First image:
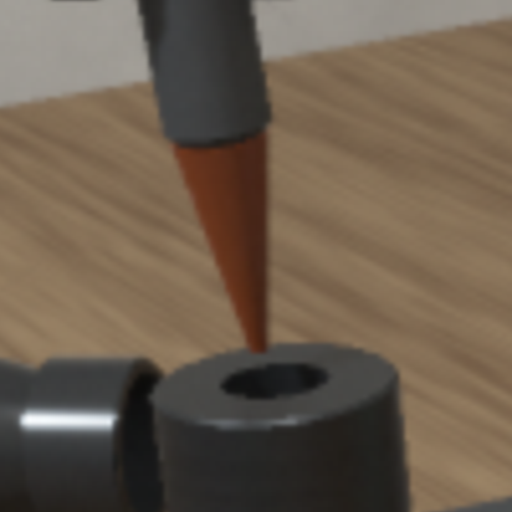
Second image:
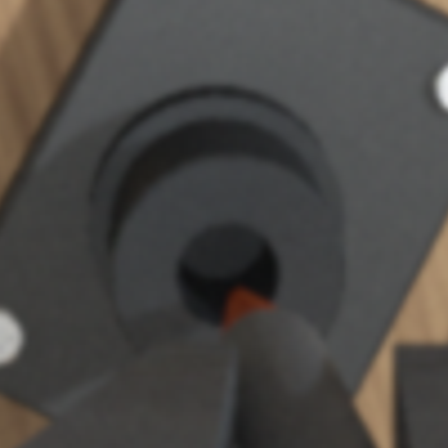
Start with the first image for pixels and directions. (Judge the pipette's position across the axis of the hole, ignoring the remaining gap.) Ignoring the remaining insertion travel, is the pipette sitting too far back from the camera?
Yes.
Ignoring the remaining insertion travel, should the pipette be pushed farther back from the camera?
No.
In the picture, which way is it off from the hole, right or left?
left
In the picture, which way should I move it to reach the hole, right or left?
right
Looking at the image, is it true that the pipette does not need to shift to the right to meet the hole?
No
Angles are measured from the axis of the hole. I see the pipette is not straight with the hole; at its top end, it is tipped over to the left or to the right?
It is tipped to the left.
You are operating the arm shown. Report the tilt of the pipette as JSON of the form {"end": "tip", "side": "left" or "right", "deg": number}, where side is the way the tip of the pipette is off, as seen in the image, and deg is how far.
{"end": "tip", "side": "right", "deg": 4}
